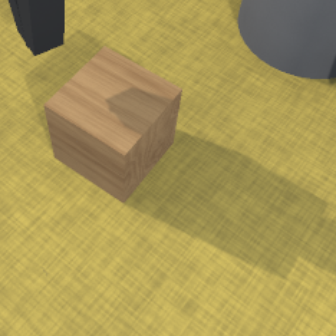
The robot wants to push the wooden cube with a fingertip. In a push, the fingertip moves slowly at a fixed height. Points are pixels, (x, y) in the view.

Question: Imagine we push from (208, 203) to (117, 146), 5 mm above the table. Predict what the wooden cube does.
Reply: It slides along with almost no turn.
